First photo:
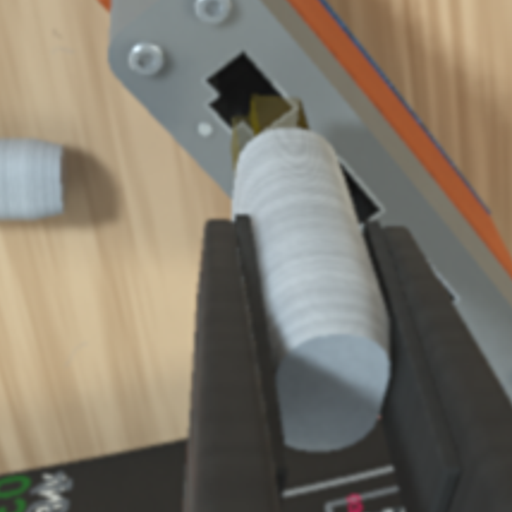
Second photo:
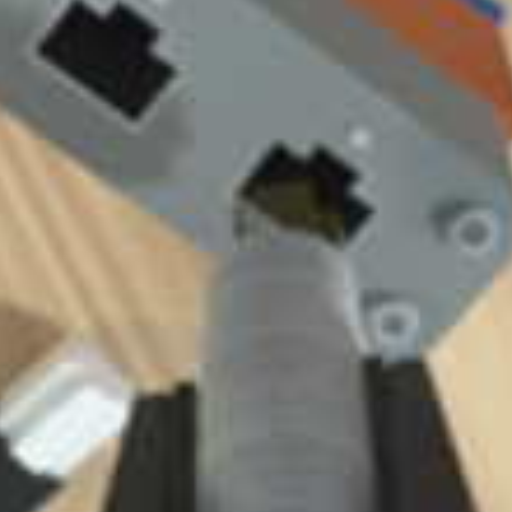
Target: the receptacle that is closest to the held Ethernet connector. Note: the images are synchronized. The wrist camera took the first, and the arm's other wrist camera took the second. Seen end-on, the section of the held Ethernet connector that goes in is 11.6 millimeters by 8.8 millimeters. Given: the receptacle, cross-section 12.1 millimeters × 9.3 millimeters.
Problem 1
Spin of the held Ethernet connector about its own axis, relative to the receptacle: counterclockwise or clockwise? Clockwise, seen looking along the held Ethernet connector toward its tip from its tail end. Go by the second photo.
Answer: clockwise
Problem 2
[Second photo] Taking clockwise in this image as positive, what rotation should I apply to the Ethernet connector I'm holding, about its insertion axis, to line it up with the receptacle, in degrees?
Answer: -44°
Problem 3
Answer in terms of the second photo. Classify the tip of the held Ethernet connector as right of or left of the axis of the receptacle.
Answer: left
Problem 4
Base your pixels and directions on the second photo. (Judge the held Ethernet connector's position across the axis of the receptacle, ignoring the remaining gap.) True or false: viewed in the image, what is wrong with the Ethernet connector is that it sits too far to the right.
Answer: False
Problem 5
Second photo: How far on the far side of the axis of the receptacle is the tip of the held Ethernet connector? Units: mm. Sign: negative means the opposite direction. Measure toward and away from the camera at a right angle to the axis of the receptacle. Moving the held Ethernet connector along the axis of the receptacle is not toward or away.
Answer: -0.7
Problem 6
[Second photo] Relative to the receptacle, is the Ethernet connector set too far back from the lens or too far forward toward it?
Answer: Too far forward toward the lens, 0.7 mm.
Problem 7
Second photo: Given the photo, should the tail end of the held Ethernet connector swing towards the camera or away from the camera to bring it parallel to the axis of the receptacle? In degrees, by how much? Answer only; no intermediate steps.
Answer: towards, 1°
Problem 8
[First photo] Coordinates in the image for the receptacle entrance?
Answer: (250, 94)
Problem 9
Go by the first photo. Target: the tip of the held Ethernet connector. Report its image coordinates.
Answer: (271, 133)
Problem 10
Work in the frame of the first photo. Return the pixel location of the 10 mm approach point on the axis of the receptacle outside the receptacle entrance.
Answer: (256, 125)
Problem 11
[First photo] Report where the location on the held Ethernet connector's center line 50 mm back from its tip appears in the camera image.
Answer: (322, 363)
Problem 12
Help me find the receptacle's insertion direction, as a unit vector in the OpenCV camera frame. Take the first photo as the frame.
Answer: [0.03, -0.43, 0.90]
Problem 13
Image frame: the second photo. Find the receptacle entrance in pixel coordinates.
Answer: (304, 202)
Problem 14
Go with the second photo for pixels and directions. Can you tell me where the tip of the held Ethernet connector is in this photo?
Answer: (281, 241)
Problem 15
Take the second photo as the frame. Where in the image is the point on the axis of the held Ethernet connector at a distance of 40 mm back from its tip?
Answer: (290, 478)
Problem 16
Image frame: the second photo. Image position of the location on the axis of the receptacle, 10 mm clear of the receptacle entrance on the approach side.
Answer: (306, 246)
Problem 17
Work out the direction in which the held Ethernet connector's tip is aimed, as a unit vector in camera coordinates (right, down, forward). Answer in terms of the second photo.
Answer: [-0.14, -0.26, 0.96]
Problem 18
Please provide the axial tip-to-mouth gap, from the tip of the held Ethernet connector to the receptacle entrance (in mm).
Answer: 10.3 mm
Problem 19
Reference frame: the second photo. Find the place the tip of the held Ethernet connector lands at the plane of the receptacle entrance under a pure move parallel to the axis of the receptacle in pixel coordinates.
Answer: (281, 195)
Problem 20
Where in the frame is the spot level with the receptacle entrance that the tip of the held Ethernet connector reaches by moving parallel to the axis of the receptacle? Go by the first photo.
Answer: (263, 101)
